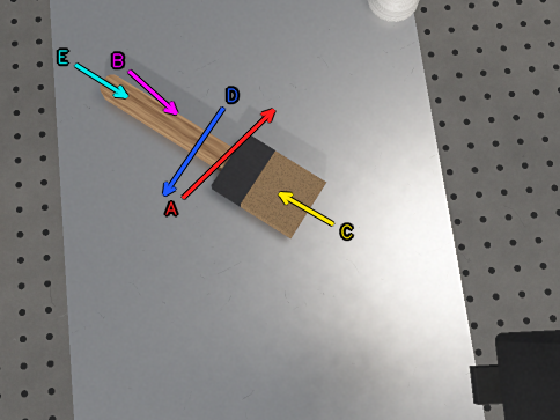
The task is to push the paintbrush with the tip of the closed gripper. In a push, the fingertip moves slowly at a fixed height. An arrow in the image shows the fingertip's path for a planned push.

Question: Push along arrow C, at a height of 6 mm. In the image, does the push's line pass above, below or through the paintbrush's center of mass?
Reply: Through it

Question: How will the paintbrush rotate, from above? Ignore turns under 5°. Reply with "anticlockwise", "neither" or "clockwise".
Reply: neither
